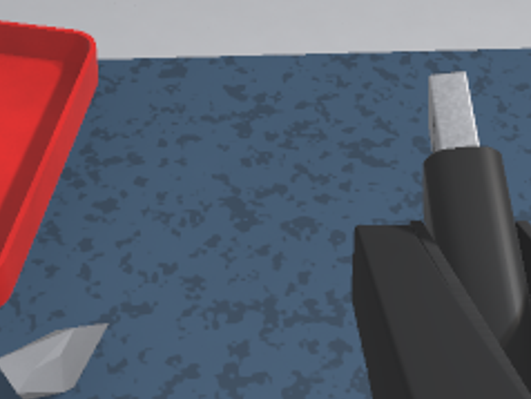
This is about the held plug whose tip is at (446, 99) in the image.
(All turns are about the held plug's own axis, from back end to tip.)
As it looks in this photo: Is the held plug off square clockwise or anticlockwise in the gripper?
Anticlockwise
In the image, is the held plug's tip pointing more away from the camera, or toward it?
Away
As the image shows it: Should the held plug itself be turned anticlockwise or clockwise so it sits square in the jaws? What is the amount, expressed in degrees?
11 deg clockwise
